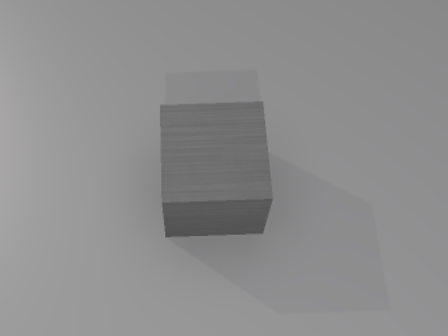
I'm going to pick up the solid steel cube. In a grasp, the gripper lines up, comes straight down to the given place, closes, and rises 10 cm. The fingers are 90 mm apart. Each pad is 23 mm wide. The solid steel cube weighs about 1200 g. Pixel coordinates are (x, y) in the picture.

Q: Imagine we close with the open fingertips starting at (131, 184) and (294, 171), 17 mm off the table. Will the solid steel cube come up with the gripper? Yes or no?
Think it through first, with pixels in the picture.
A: Way in: clear.
The fingers overlap it by 37 mm from their tips.
Width at the pads: 54 mm
Once gripped, the pads press on it head-on.
Weight: about 1200 g
Center of mass: (212, 171), 1 mm horizontally from the middle of where it's gripped
The pads can hold that.
Answer: Yes
